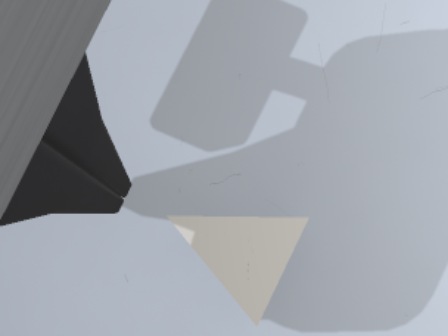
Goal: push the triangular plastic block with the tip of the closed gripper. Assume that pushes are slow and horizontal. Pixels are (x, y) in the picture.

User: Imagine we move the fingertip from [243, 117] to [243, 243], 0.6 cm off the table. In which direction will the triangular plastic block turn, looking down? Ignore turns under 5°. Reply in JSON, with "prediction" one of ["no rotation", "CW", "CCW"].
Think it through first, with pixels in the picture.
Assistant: In the picture, it goes mostly down.
The center of mass is at [243, 254].
The push's line passes through the center of mass.
Pushing down, through the center of mass, slides it with almost no turn.
Answer: {"prediction": "no rotation"}
